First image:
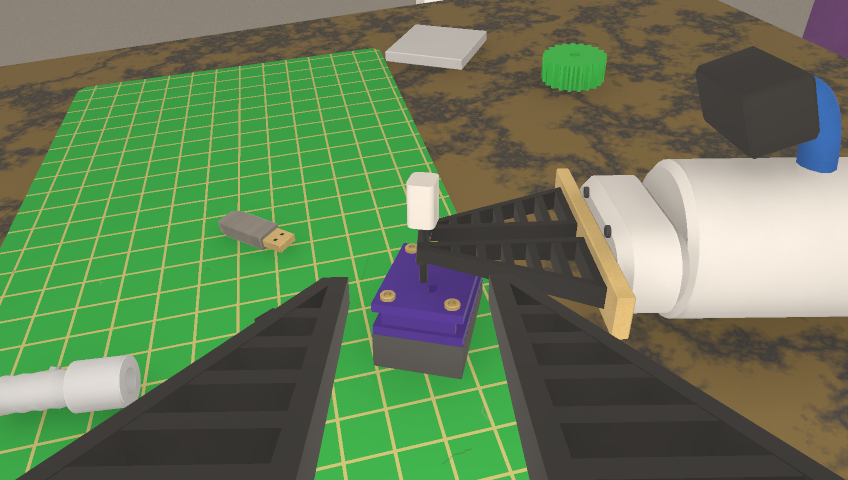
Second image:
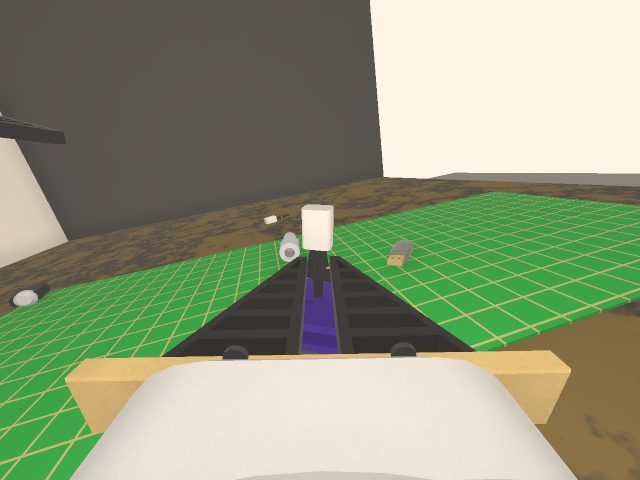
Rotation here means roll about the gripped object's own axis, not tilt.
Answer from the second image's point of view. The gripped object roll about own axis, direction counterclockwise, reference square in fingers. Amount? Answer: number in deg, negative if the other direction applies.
-13.6
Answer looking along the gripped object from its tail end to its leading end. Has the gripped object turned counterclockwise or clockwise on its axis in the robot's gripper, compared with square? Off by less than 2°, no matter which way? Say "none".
Clockwise
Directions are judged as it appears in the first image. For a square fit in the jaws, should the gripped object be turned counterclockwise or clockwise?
Counterclockwise
